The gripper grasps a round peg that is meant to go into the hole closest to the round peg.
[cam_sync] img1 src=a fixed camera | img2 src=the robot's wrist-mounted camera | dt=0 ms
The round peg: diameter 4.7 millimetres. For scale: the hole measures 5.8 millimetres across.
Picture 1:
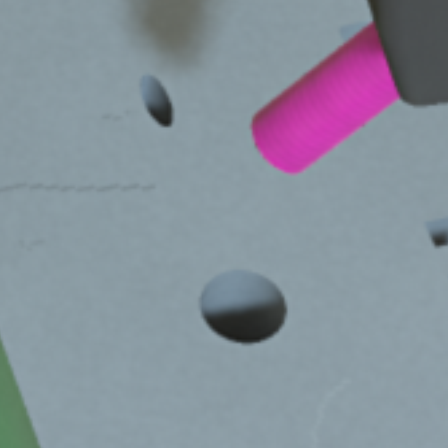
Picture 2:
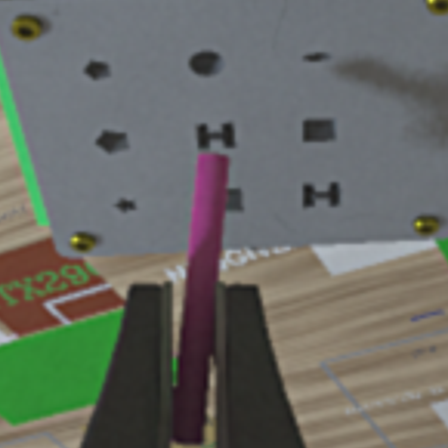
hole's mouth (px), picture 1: (243, 306)
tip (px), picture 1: (277, 143)
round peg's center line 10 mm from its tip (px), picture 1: (380, 63)
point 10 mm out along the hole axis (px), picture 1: (262, 219)
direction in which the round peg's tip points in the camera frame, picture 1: [-0.56, 0.53, 0.64]
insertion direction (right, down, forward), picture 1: [-0.04, 0.65, 0.76]
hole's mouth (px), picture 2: (206, 63)
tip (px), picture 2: (214, 154)
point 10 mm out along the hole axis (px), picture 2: (207, 114)
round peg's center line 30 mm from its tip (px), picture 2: (190, 395)
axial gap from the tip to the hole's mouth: 17 mm
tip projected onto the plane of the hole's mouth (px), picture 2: (212, 65)
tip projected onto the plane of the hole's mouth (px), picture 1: (244, 294)

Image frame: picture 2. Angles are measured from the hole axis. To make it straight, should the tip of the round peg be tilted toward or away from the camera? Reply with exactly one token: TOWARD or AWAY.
AWAY

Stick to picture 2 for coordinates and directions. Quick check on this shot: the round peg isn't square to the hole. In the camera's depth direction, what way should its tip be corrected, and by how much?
Away from the camera, 31°

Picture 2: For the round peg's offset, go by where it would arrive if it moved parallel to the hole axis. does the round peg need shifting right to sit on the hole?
no

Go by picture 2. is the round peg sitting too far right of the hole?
yes

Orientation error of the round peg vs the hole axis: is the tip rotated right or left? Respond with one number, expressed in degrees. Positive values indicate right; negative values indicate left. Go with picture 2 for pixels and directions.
7

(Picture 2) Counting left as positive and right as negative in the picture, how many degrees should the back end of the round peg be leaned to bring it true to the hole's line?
-7°
